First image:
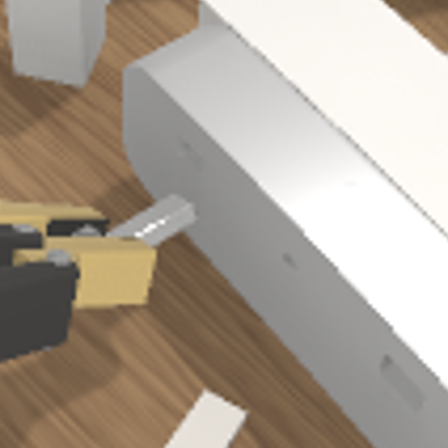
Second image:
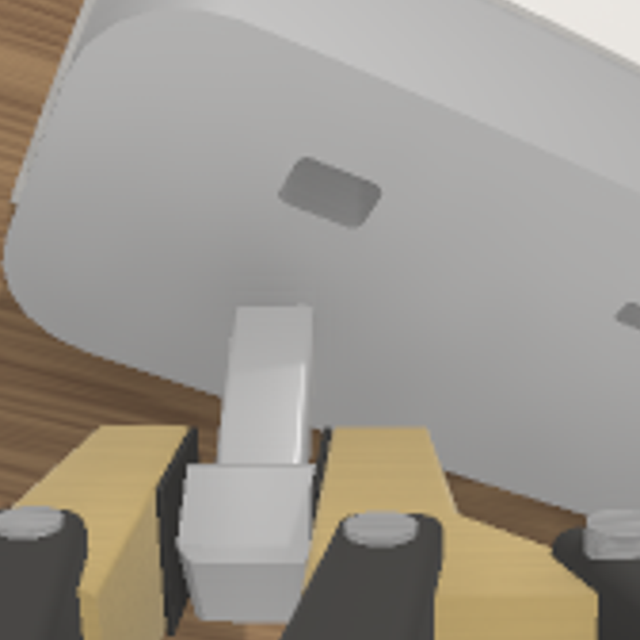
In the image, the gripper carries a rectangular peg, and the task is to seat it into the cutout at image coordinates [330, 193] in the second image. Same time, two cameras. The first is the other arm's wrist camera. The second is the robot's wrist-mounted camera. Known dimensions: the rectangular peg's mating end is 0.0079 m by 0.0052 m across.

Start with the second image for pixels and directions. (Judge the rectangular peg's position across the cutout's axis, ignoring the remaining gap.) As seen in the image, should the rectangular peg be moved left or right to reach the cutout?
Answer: Right
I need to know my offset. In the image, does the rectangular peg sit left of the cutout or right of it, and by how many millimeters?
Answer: Left of it, 4 mm
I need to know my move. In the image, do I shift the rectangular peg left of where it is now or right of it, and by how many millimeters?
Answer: Right of it, 4 mm
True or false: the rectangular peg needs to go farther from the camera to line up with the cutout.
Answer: False
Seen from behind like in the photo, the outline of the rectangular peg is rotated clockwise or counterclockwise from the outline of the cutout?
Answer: counterclockwise
